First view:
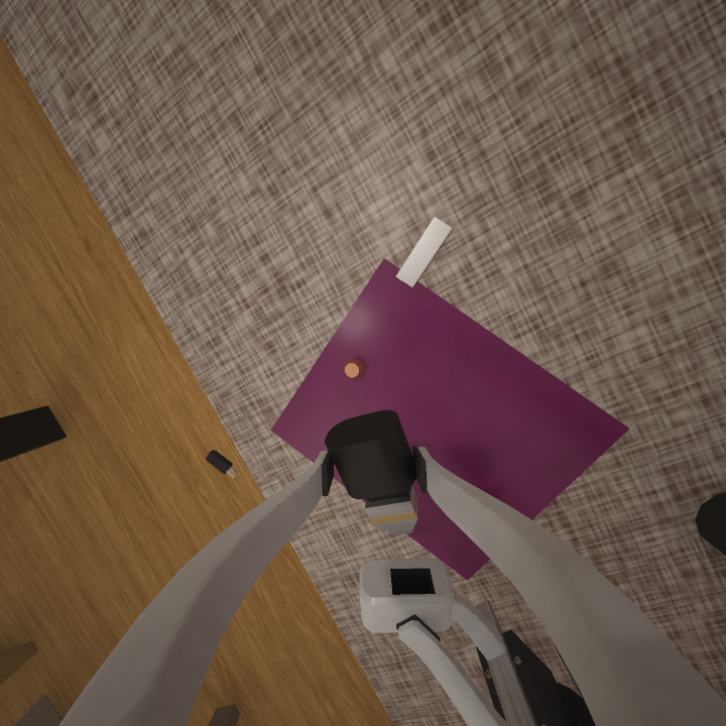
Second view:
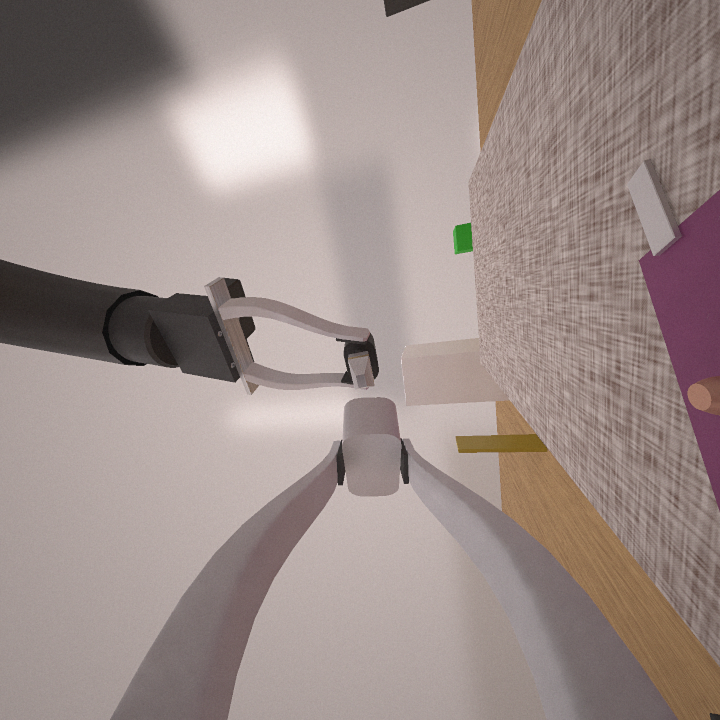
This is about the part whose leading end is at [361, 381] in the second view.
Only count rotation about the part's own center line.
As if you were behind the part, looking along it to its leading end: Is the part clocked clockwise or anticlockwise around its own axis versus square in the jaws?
Clockwise
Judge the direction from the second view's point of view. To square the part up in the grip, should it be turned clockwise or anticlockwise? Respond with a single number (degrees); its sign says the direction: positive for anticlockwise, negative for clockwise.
-8.6
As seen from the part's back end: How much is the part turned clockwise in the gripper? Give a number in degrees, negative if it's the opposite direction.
+8.6
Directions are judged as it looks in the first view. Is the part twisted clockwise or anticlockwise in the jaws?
Clockwise
